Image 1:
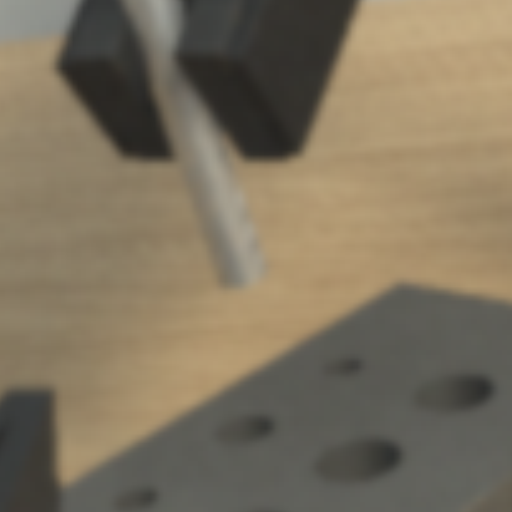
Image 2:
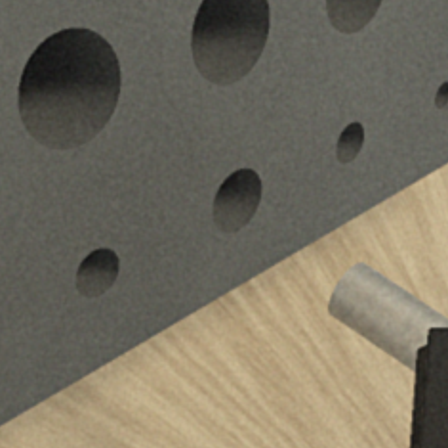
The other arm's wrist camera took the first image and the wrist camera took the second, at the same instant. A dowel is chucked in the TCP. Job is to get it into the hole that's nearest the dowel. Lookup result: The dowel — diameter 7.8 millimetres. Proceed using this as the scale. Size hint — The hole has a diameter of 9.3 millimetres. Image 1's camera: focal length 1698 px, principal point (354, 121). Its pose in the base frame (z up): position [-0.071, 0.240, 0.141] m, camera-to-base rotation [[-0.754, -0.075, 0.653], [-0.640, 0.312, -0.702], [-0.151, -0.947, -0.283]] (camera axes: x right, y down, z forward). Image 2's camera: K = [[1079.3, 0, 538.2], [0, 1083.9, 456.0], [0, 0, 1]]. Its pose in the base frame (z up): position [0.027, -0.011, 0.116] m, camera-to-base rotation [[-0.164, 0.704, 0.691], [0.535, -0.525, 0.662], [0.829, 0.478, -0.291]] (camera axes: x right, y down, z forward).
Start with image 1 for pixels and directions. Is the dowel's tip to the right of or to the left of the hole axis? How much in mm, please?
right, 4 mm
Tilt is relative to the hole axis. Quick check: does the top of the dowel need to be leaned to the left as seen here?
No.
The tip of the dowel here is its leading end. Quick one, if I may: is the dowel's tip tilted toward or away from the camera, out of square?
Toward
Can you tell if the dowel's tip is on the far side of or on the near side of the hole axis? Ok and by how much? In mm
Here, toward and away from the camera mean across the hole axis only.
far side, 3 mm
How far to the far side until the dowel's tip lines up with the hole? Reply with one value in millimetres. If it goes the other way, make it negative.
-3
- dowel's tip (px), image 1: (244, 279)
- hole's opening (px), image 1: (245, 429)
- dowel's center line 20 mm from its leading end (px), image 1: (203, 158)
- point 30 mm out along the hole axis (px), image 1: (211, 250)
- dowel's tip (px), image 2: (348, 289)
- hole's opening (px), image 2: (237, 201)
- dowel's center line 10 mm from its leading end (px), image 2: (412, 332)
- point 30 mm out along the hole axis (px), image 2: (415, 298)
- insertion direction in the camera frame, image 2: [-0.83, -0.48, 0.29]
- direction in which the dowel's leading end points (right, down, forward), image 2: [-0.82, -0.55, 0.15]
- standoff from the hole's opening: 23 mm
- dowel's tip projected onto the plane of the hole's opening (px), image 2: (210, 212)
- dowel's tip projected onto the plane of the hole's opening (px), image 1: (269, 416)
